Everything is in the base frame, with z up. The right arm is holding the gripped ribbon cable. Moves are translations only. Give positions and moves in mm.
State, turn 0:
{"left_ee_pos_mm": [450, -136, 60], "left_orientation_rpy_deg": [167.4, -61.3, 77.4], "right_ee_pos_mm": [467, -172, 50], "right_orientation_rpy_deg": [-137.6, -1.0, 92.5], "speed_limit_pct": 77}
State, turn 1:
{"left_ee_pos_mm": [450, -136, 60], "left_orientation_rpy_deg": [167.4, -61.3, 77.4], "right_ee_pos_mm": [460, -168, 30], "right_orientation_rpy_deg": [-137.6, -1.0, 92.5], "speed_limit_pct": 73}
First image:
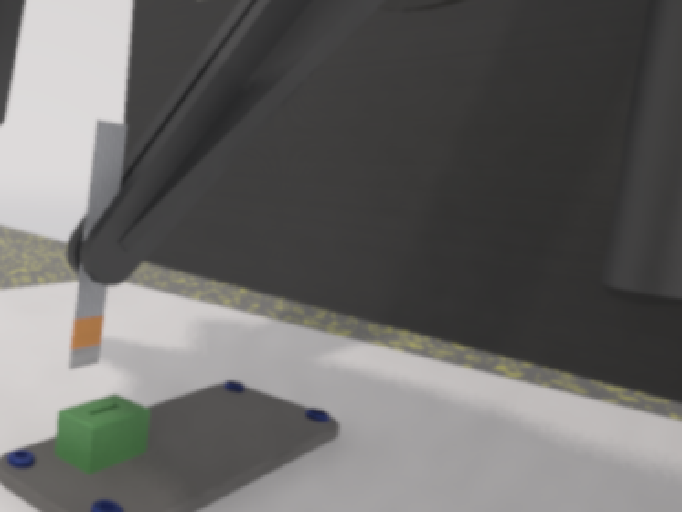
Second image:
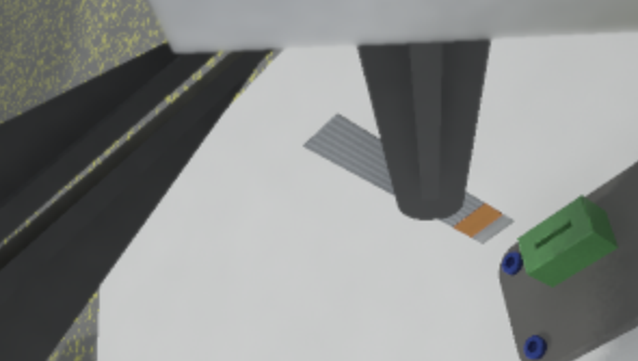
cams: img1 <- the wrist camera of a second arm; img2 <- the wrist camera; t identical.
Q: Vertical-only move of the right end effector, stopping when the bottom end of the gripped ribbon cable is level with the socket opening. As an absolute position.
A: [460, -168, 20]
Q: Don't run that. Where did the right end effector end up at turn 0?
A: [467, -172, 50]
